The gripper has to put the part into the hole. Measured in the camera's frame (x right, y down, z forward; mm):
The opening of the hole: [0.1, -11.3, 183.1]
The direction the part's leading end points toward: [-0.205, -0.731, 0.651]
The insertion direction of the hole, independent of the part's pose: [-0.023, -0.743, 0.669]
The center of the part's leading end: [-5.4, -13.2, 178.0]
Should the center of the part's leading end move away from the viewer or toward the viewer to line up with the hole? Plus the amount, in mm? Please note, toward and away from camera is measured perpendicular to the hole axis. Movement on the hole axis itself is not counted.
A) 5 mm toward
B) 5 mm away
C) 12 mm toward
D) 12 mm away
B
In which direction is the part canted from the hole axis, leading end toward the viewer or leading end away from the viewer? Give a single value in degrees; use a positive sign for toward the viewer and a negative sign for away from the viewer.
0
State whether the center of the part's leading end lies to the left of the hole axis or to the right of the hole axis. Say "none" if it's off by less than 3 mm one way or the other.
Left
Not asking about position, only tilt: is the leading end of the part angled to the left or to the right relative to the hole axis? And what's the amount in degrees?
Left, 10°
